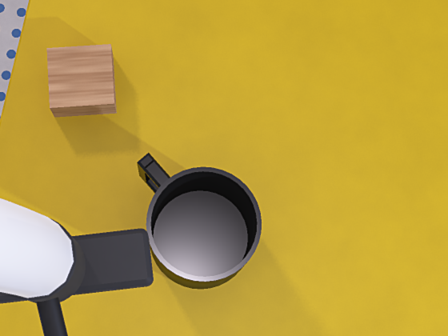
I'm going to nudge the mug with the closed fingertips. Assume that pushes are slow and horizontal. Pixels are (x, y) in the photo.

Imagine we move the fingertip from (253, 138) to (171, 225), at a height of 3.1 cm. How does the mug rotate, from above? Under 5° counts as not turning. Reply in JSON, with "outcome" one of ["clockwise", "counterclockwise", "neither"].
{"outcome": "counterclockwise"}
